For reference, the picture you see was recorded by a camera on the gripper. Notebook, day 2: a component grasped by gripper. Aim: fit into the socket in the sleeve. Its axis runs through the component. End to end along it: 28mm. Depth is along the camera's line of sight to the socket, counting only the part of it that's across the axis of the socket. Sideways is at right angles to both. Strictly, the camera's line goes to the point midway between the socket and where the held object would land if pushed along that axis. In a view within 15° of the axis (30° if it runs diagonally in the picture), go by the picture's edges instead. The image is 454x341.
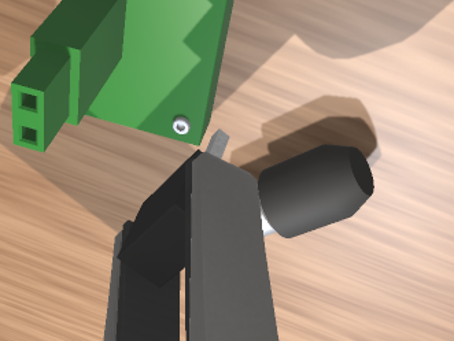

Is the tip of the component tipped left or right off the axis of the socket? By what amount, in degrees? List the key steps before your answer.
Tip at x=207, y=149
20 mm back along its center line: x=179, y=218
If it were straight, that would be at x=179, y=218
The difference has a component of 0.0 px left
At about 6.01 px/mm, that's 0.0 / 6.01 = 0.0 mm
Its back end leans asin(0.0 / 20) = 0° that way
Answer: 0°
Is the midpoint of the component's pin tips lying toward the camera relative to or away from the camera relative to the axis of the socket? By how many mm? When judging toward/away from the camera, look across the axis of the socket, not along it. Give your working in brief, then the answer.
Tip at x=207, y=149, socket at x=28, y=119
Gap along the axis ≈ 2.0 mm
Pushed straight in, it lands at x=210, y=142
Its miss has a component of 73.1 px toward the camera
Scale that way ≈ 4.04 px/mm
Offset = 73.1 / 4.04 = 18.1 mm
Answer: Toward, 18.1 mm
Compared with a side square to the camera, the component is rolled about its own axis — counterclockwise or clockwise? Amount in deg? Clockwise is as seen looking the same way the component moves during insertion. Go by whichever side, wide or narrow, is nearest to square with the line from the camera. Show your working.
Across its tip, its midline runs from x=202, y=145 to x=212, y=153
Square to the camera, that would run from x=201, y=146 to x=213, y=151
So it's rolled about 19° clockwise
Answer: Clockwise, 19°
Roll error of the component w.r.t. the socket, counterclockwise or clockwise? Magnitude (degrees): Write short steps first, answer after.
Across its tip, its midline runs from x=202, y=145 to x=212, y=153
Matched to the socket, that would run from x=201, y=147 to x=213, y=150
So it's rolled about 28° clockwise
Answer: Clockwise, 28°
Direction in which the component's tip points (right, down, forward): [0.26, -0.67, 0.70]
